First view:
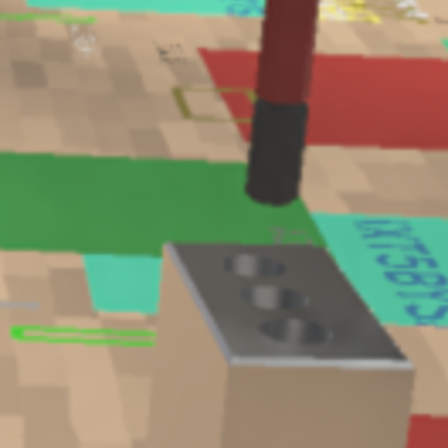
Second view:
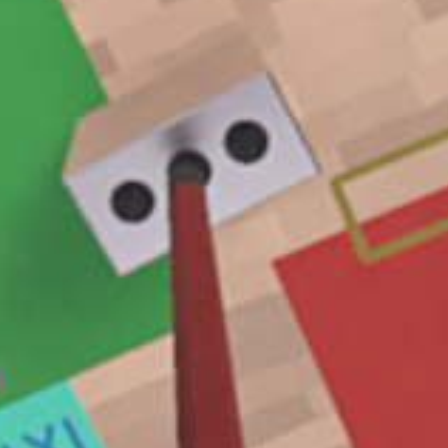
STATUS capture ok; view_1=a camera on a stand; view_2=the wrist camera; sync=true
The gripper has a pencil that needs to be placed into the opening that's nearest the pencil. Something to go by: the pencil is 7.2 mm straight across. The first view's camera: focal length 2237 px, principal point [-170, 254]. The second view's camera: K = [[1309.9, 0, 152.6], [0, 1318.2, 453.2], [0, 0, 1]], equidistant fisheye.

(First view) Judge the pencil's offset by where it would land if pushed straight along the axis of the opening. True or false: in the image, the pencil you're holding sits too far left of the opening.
True
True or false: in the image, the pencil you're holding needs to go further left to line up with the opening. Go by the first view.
False
